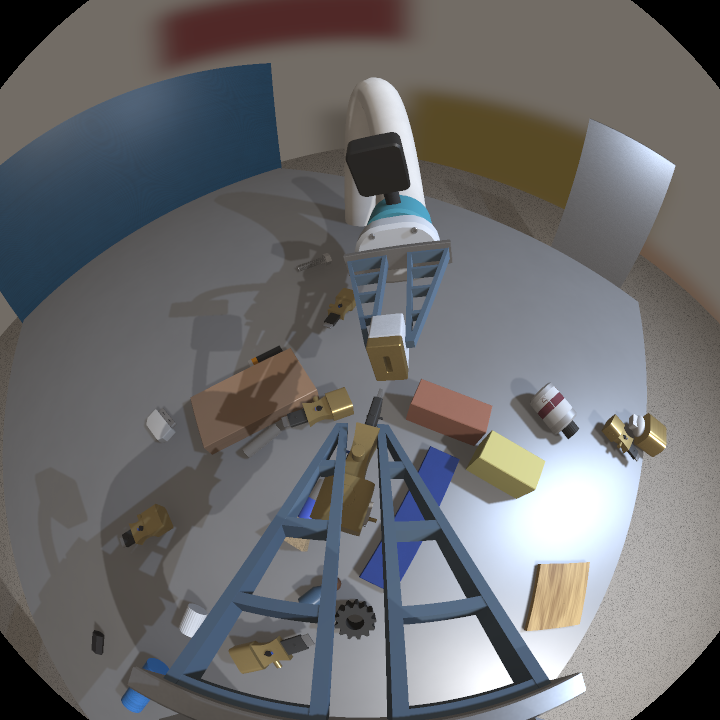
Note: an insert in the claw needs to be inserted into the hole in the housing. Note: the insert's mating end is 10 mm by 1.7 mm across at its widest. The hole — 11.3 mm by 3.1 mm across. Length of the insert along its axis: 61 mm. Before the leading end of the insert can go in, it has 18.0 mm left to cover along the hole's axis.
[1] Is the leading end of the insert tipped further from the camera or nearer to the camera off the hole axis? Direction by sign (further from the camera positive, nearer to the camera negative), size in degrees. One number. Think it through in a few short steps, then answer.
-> If it were straight, the insert would be seen about 54° from end-on
It's seen about 57° from end-on
Its back end leans 57 - 54 = 3° further from the camera, so its leading end points nearer to the camera
Final answer: -3
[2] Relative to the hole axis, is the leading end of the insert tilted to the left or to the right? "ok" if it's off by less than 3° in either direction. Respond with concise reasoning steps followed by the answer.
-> Leading end at [380, 394]
50 mm back along its center line: [345, 500]
If it were straight, that would be at [365, 504]
The difference has a component of 20.8 px to the left
At about 2.73 px/mm, that's 20.8 / 2.73 = 7.6 mm
Its back end leans asin(7.6 / 50) = 9° that way, so its leading end points to the right
Final answer: Right
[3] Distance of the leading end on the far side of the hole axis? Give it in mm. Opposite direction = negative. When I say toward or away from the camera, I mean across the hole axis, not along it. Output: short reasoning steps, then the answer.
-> Leading end at [380, 394], hole at [387, 364]
Gap along the axis ≈ 18.0 mm
Pushed straight in, it lands at [384, 365]
Its miss has a component of 1.1 px further from the camera
Scale that way ≈ 1.36 px/mm
Offset = 1.1 / 1.36 = 0.8 mm
Final answer: +0.8
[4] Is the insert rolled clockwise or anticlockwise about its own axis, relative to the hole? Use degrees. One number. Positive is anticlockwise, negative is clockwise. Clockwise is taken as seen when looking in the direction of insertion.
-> -16
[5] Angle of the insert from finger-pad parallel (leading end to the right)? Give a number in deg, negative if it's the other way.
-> +16
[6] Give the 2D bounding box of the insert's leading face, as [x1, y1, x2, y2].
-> [378, 388, 383, 400]
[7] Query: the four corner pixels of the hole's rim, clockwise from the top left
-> [382, 356], [388, 356], [392, 372], [386, 372]
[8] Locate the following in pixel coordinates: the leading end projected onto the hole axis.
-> [384, 394]
